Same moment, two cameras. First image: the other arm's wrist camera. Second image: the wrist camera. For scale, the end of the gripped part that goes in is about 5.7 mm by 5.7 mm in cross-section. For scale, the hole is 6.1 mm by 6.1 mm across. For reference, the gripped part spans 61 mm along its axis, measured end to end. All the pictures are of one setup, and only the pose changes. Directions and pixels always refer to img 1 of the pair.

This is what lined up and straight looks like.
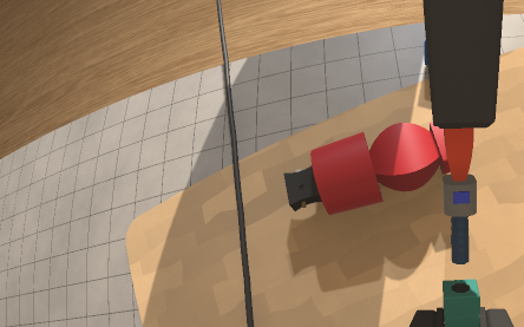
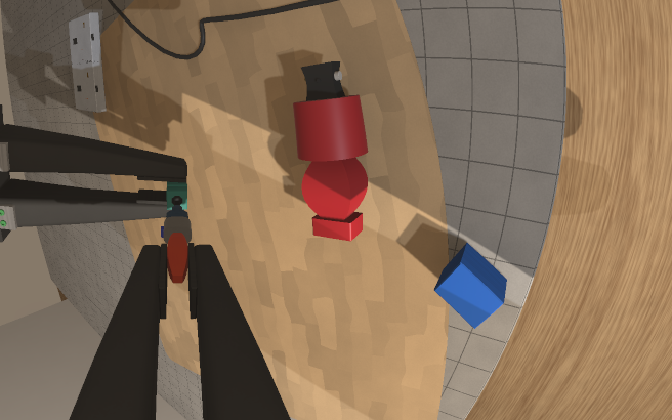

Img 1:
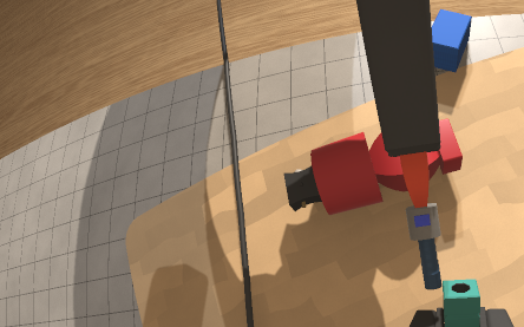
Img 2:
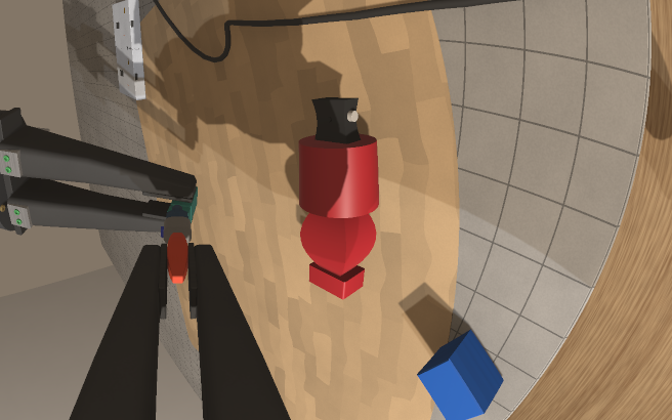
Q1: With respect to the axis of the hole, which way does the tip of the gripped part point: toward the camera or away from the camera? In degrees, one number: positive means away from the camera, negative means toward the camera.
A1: -12

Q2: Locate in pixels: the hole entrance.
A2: (460, 287)

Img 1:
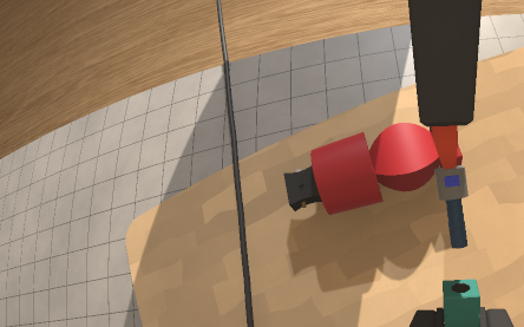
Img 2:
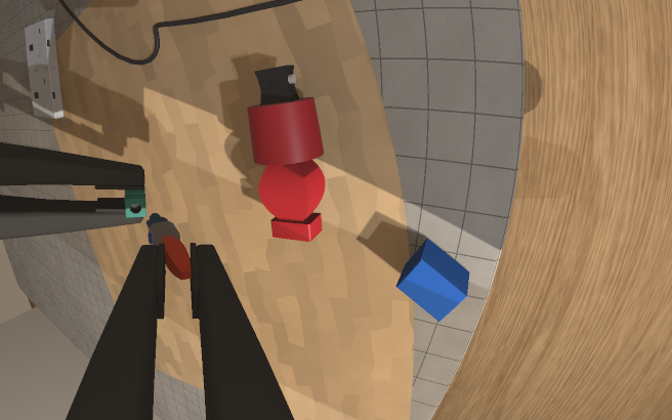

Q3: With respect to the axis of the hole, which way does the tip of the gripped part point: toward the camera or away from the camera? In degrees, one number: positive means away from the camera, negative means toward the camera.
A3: -8

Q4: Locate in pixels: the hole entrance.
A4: (460, 287)

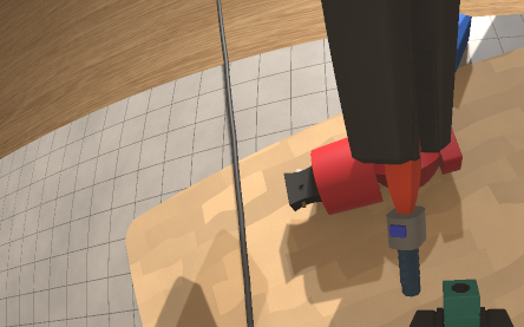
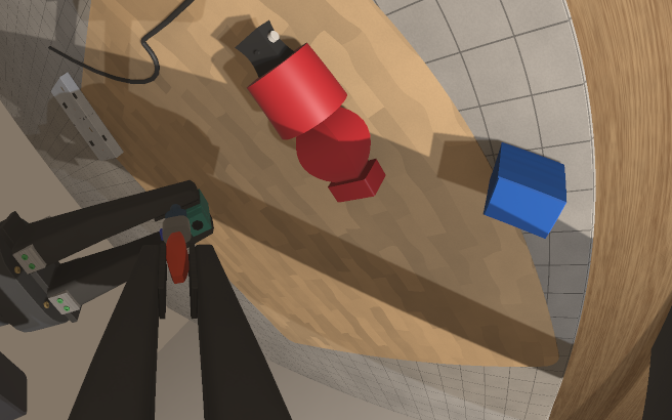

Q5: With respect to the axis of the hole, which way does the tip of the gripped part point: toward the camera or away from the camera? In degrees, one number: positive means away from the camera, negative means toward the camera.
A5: -2

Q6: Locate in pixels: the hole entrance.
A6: (460, 287)
